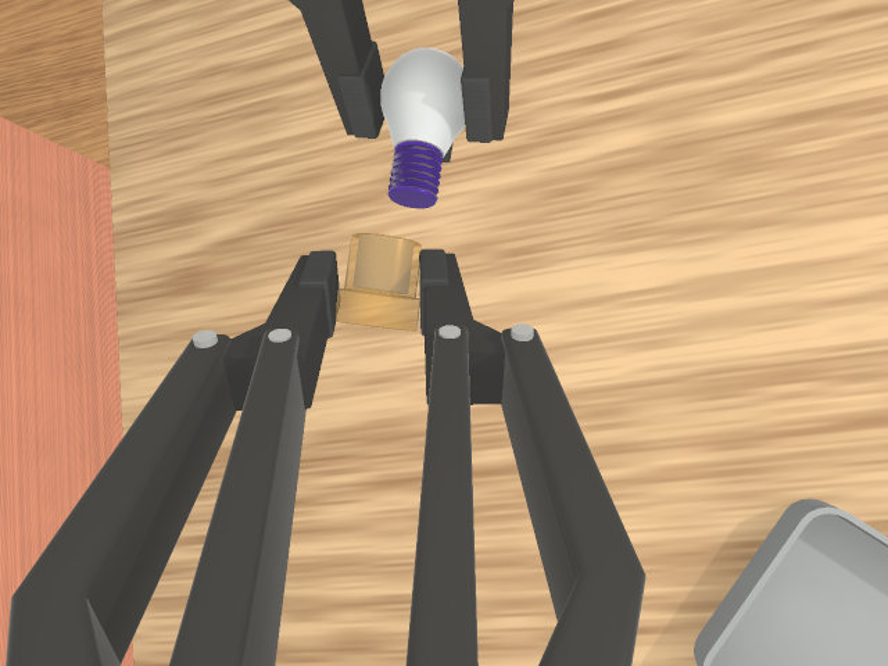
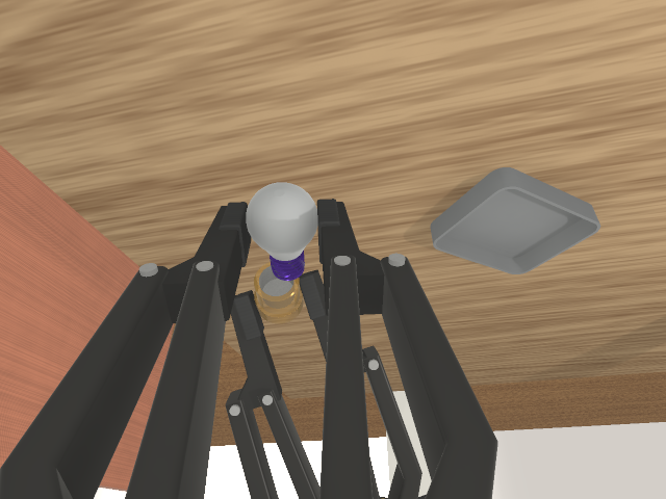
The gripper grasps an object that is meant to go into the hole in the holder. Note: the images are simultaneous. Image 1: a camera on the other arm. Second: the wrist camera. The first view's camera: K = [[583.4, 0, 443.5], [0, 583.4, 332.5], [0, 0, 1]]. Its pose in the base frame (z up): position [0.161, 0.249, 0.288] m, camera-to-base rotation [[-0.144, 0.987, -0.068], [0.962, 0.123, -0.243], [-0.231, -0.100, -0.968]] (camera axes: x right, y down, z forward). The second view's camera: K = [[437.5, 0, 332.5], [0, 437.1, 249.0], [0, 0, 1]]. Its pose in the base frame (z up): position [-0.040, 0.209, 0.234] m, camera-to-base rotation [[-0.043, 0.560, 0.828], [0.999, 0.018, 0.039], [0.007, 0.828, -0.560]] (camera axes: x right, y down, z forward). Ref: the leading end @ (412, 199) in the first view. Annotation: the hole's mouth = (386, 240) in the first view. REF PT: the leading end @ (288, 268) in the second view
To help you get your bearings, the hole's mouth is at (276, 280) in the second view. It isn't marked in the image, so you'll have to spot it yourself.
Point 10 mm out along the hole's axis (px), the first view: (391, 204)
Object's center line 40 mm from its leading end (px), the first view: (431, 67)
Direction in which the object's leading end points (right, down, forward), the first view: [-0.13, 0.98, -0.16]
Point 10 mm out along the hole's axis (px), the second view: (274, 269)
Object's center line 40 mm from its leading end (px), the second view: (280, 198)
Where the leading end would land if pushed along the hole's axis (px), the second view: (289, 280)
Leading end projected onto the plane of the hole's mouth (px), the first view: (406, 242)
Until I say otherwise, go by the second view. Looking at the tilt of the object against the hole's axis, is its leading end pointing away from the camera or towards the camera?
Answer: Towards
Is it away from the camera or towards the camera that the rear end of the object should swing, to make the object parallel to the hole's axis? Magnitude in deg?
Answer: Towards, 10 deg
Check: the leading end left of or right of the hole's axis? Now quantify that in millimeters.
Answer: Right, 5.7 mm
